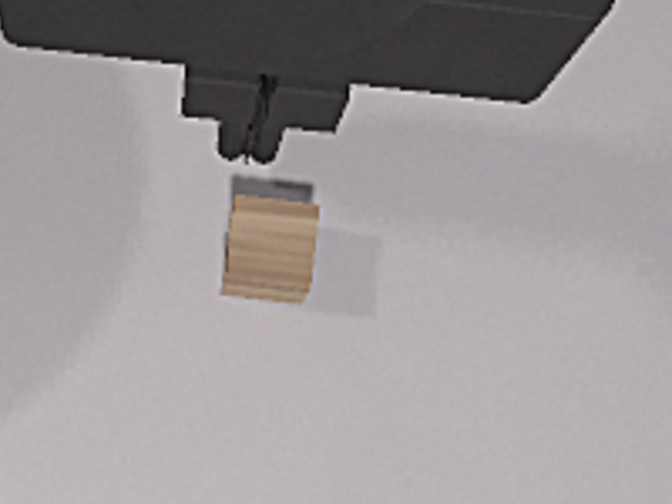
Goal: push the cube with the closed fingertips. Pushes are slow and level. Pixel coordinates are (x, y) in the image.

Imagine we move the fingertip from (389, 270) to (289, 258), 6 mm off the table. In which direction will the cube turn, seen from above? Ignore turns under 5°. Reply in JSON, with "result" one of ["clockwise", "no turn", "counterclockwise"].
{"result": "no turn"}
